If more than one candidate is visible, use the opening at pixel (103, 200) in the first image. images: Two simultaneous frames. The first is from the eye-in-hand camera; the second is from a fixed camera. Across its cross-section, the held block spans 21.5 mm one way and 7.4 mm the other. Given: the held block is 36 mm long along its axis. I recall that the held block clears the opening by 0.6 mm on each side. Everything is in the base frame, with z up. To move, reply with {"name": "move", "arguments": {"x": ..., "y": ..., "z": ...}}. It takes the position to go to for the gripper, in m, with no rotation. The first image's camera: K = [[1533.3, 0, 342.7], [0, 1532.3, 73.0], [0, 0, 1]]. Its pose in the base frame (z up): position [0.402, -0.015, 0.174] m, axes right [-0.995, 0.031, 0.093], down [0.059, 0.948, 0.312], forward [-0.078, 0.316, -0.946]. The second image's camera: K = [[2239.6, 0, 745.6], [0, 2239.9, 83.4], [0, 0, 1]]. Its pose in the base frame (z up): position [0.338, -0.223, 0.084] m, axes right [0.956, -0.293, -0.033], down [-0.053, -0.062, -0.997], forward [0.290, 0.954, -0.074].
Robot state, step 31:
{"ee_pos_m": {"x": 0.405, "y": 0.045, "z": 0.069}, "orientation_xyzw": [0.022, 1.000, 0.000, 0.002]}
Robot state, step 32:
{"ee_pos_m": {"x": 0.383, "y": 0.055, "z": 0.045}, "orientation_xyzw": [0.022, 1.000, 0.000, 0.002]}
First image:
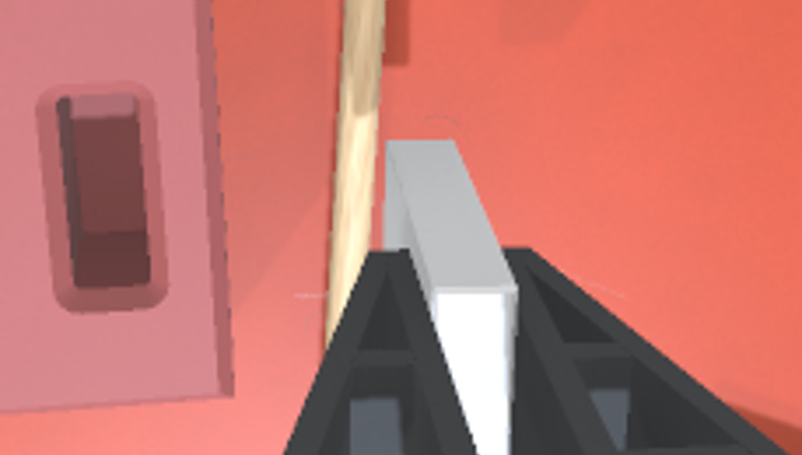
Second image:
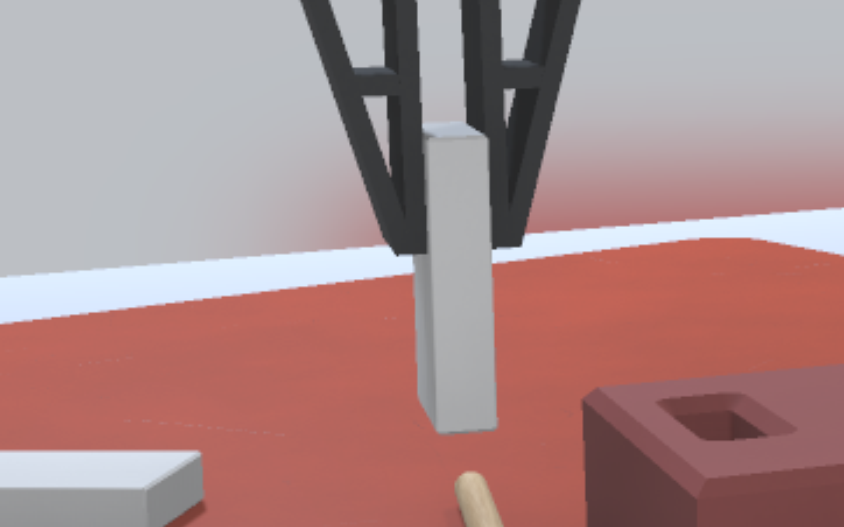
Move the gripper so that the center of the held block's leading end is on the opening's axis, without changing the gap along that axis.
{"name": "move", "arguments": {"x": 0.417, "y": 0.050, "z": 0.045}}
